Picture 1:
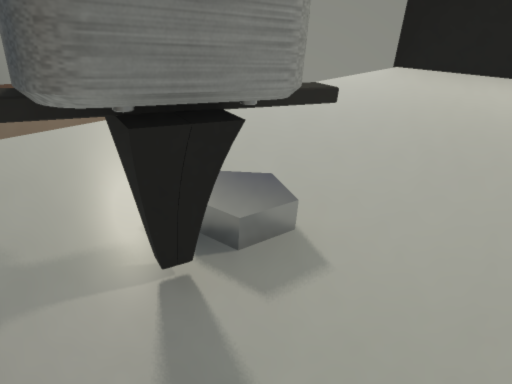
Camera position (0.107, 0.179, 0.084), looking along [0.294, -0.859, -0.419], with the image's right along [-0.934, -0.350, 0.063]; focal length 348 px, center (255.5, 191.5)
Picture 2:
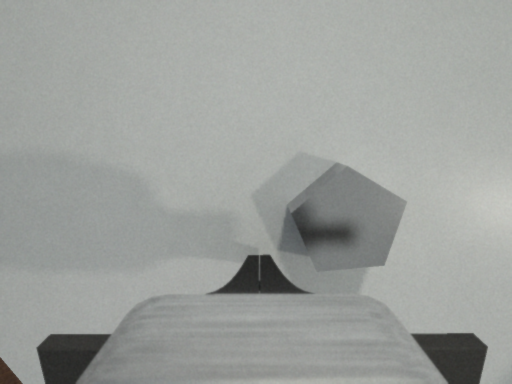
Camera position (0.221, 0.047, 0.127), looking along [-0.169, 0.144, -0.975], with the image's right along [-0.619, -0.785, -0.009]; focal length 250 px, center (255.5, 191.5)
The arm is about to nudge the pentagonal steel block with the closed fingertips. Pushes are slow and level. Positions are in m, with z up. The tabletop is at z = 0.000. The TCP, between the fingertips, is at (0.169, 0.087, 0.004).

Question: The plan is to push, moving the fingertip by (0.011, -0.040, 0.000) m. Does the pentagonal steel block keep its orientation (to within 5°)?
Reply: No

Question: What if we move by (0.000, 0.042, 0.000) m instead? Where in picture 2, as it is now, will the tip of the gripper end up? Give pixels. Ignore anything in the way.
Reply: (199, 303)
